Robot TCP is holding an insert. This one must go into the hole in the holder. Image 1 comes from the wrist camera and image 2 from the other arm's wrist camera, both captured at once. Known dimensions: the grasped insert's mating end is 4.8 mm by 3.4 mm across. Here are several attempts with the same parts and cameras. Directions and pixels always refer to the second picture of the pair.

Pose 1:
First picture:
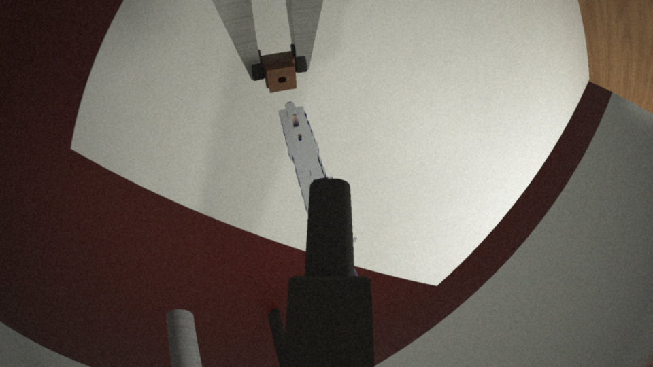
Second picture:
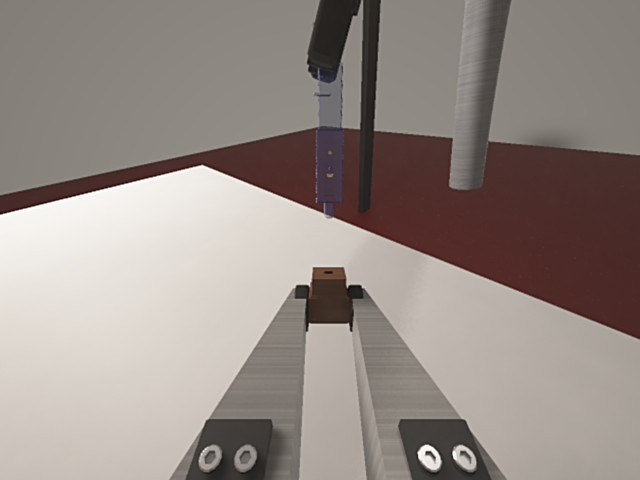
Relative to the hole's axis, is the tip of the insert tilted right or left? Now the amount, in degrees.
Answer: 0°
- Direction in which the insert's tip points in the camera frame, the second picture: [0.00, 0.97, 0.25]

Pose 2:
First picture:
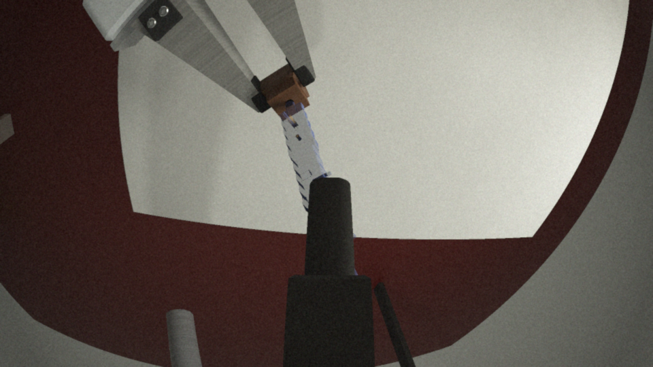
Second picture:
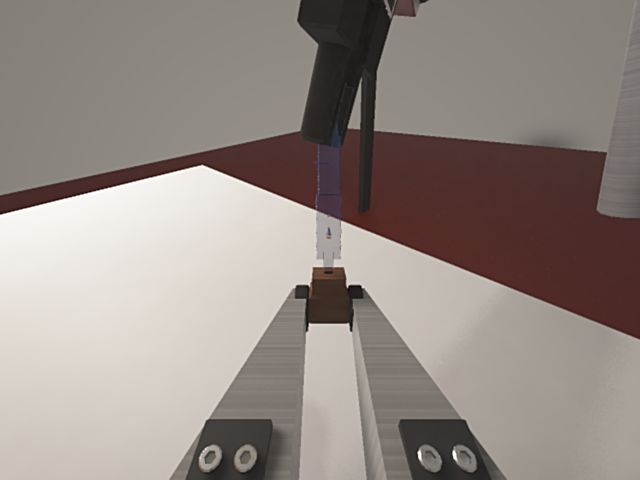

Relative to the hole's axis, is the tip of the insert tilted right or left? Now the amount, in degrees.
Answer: 0°
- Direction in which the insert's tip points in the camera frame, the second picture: [0.00, 0.97, 0.25]

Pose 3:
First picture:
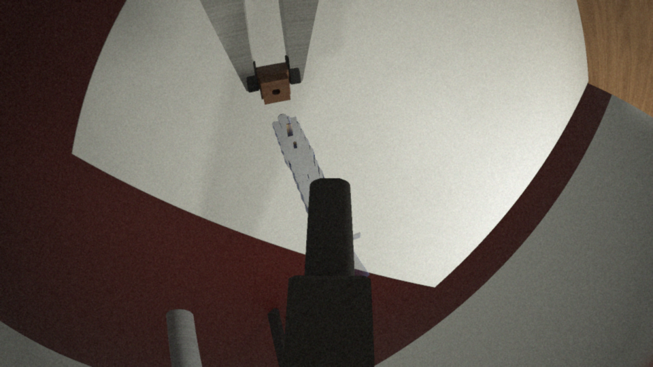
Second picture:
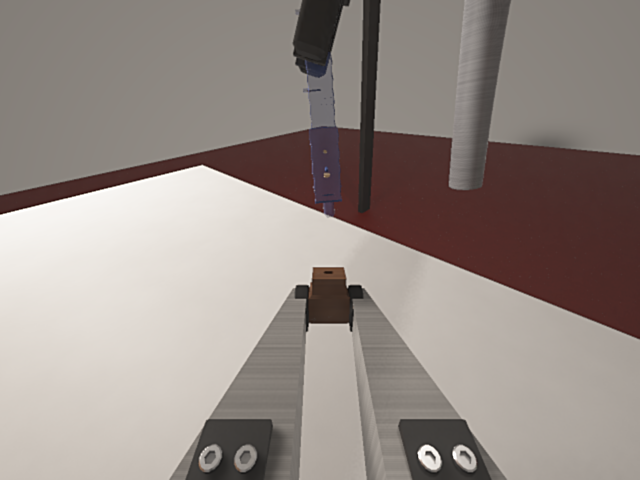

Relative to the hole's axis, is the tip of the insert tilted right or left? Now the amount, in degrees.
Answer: Right, 4°
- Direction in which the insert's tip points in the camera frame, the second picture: [0.08, 0.93, 0.35]
